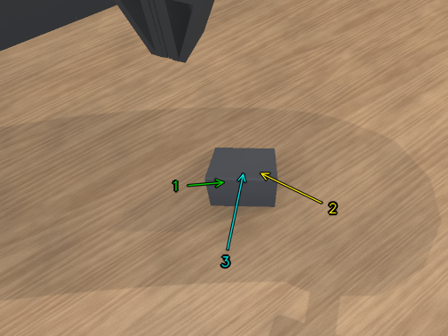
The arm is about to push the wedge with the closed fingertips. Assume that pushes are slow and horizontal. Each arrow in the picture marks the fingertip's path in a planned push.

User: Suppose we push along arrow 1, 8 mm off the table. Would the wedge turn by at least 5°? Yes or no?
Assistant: No
